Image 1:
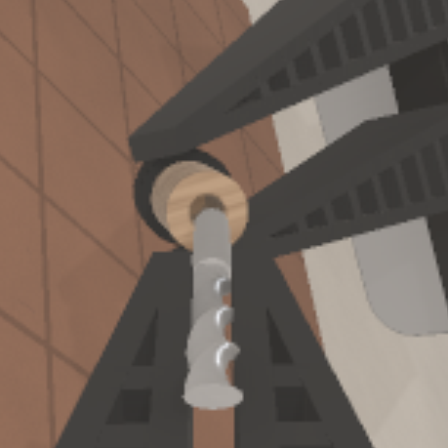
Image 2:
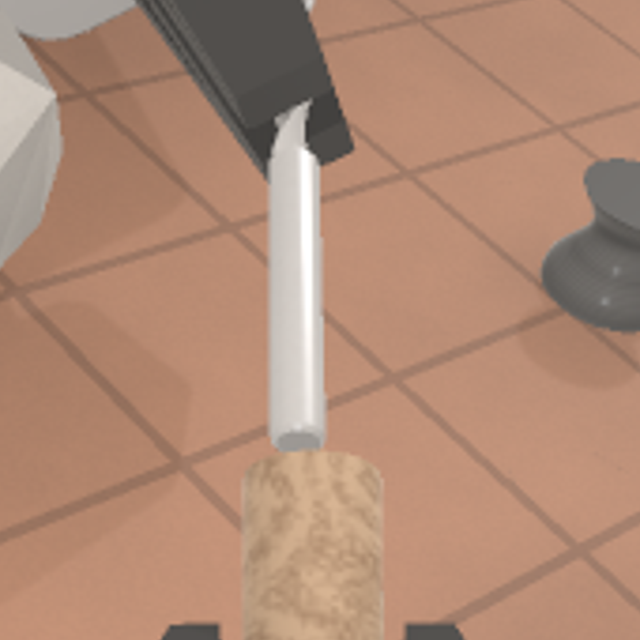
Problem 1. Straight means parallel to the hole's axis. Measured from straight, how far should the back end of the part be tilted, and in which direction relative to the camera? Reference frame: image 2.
10°, toward the camera

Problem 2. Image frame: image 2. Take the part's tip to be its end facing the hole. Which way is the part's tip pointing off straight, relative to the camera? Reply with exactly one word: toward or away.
toward

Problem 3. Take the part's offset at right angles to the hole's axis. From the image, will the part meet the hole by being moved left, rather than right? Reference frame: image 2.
No

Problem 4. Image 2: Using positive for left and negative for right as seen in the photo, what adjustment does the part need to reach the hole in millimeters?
-1 mm

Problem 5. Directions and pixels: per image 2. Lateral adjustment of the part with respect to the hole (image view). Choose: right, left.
Right
